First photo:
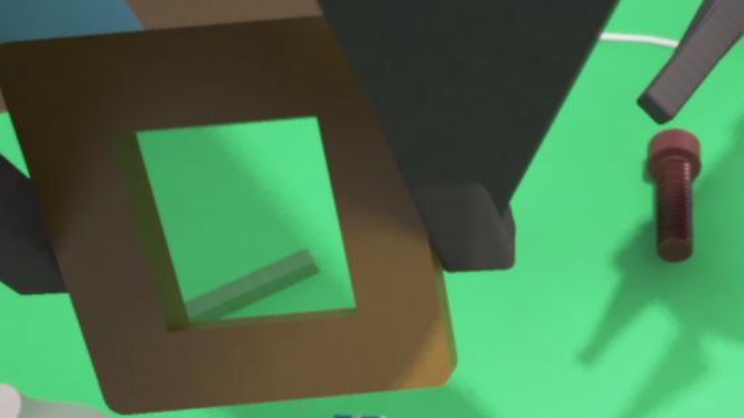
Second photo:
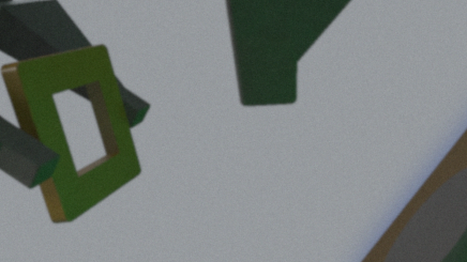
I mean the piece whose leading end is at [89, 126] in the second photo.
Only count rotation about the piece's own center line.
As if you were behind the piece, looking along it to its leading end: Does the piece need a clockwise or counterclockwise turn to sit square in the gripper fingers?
Clockwise
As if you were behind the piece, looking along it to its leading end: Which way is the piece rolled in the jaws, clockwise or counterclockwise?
Counterclockwise
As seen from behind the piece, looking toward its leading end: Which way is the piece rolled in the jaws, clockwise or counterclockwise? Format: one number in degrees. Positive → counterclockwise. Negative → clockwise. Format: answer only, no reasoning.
2
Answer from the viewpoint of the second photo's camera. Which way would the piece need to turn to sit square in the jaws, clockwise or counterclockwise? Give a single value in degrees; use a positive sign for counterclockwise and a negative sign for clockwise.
2
